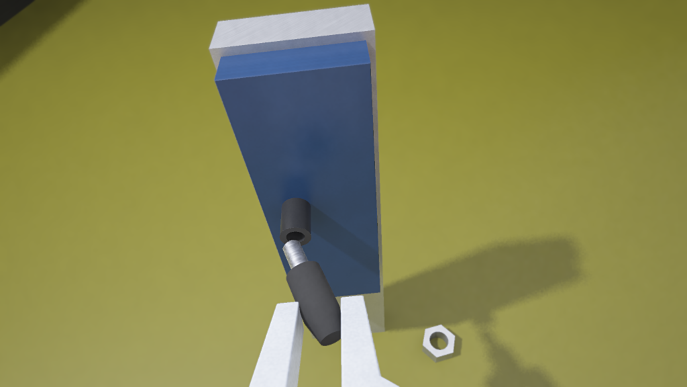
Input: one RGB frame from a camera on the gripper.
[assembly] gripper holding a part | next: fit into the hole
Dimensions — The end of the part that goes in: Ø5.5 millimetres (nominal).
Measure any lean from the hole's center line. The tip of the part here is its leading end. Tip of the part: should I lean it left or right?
Right.
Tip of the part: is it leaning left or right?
Left.
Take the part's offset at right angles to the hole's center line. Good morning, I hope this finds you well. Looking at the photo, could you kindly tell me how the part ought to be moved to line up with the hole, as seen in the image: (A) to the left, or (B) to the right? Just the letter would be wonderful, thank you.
B
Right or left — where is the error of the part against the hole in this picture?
Left
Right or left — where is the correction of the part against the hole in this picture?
Right
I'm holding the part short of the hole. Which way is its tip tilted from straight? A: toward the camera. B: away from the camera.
B
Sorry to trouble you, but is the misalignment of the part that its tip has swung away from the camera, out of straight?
Yes
